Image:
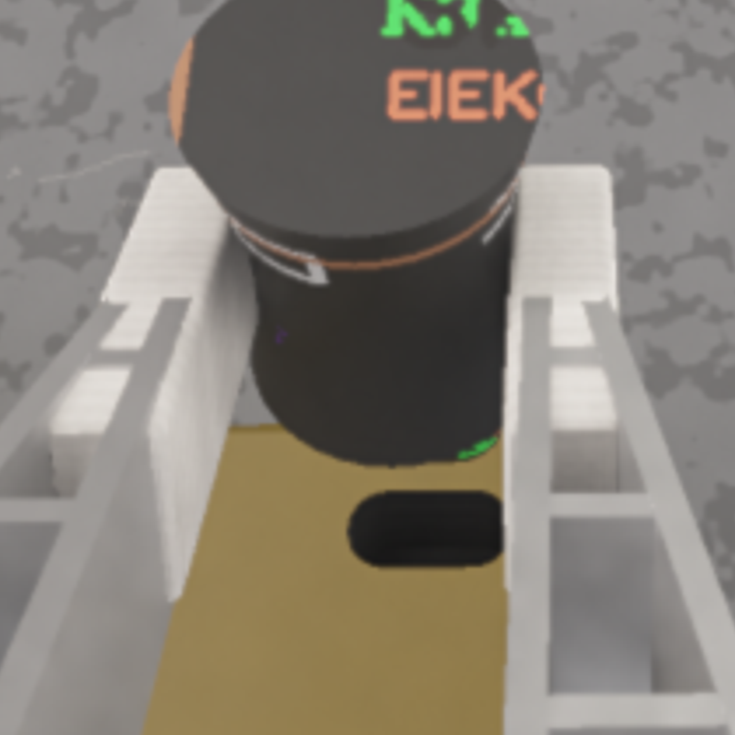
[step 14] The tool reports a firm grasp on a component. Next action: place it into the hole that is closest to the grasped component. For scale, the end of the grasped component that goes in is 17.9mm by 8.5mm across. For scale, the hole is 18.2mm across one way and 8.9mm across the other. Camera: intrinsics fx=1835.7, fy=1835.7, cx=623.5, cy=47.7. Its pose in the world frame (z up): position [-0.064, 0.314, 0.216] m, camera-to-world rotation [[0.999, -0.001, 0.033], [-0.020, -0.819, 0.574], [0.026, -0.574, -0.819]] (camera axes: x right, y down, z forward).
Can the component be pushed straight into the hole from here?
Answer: Yes. It's lined up and straight, so slide it straight in.
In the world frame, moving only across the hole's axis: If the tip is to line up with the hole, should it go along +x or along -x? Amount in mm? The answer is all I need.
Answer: 0.0 mm
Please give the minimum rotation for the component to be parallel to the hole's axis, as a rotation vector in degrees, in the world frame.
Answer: [0, 0, 0]
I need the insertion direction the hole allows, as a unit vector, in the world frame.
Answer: [0.00, 0.00, -1.00]
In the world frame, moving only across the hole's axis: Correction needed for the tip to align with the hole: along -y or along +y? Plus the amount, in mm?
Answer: -y, 0.2 mm
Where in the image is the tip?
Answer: (413, 423)
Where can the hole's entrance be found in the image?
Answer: (430, 528)
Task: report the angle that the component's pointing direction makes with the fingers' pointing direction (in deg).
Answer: 59 degrees
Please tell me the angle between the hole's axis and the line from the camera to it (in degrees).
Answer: 21 degrees
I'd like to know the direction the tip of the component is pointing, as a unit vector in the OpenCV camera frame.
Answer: [-0.03, 0.57, 0.82]
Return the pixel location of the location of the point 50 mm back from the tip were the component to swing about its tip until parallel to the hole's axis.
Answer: (368, 153)
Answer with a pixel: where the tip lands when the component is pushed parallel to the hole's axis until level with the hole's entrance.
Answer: (430, 527)
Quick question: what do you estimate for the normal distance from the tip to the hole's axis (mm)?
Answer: 0.2 mm
